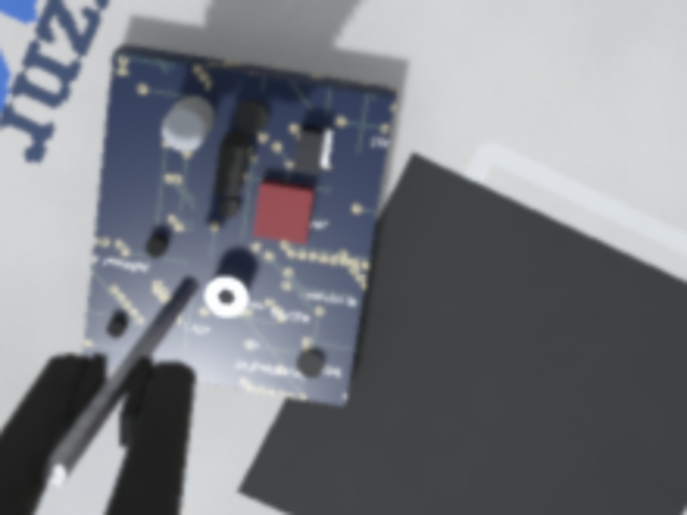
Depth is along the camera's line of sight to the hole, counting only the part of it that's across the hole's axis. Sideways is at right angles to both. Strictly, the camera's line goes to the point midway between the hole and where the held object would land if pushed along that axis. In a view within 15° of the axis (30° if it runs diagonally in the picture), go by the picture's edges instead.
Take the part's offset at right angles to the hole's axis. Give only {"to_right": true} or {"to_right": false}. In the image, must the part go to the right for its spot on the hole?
{"to_right": true}
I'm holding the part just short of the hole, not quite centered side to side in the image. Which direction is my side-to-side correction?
Rightward.
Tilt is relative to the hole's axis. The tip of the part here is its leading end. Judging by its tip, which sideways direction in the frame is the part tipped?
Right
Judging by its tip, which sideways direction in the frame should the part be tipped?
Left
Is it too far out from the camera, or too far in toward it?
Too far in toward the camera, 2.1 mm.
